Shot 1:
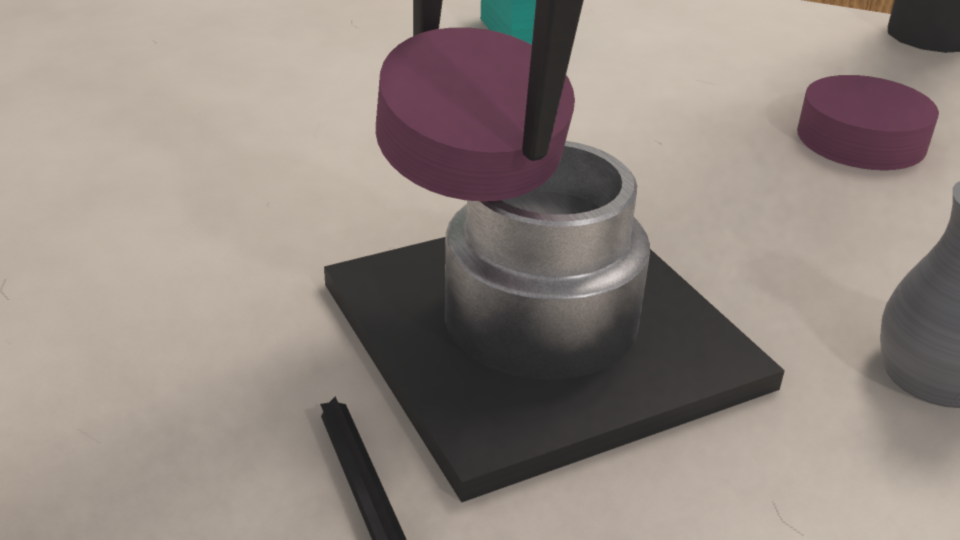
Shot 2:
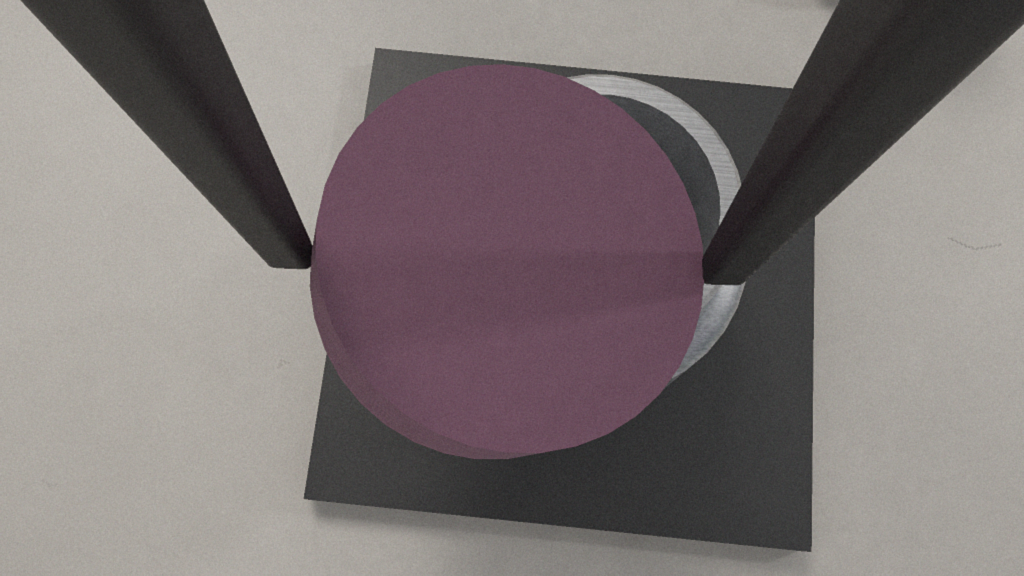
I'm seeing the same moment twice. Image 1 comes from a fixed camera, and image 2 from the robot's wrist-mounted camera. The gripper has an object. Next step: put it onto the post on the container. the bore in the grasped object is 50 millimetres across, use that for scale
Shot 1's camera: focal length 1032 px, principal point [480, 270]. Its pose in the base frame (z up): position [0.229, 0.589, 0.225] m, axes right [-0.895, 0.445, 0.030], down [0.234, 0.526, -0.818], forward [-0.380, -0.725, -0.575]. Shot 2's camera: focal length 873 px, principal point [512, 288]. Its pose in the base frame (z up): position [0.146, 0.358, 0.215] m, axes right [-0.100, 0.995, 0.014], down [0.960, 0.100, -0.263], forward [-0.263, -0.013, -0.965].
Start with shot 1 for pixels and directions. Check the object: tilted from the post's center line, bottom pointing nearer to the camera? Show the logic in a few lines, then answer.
Bottom at [469, 135]
10 mm back along its center line: [474, 108]
If it were straight, that would be at [470, 103]
The difference has a component of 3.4 px nearer to the camera
At about 1.6 px/mm, that's 3.4 / 1.6 = 2.1 mm
Its top leans asin(2.1 / 10) = 12° that way, so its bottom points further from the camera
Final answer: no

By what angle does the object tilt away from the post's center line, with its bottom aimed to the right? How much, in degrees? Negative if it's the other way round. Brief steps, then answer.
Bottom at [469, 135]
10 mm back along its center line: [474, 108]
If it were straight, that would be at [470, 103]
The difference has a component of 4.3 px to the right
At about 3.57 px/mm, that's 4.3 / 3.57 = 1.2 mm
Its top leans asin(1.2 / 10) = 7° that way, so its bottom points to the left
Final answer: -7

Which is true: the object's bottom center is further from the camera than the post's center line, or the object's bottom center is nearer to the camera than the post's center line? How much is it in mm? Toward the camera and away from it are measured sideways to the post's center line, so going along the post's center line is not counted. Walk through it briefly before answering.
Shot 1: bottom at [469, 135], post at [552, 177]
Shot 2: bottom at [489, 280], post at [602, 201]
Let g be the gap along the axis, d the offset away from shot 1's camera, and s the offset to the right in shot 1
s ≈ -24.3 mm
In shot 1 it looks 10.1 mm out along the axis: 0.87 g + 0.5 d + 0.02 s = 10.1
In shot 2 it looks -12.7 mm across the axis (right is positive): -0.96 d + 0.29 s = -12.7
Solving: g = 8.8 mm, d = 5.9 mm
Final answer: 5.9 mm further
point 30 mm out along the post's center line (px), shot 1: [560, 80]
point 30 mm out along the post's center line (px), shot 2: [627, 121]
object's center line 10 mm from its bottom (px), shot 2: [506, 264]
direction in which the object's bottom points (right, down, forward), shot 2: [-0.26, 0.23, 0.94]
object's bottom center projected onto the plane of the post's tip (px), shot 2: [490, 295]
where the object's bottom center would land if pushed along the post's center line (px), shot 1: [468, 163]
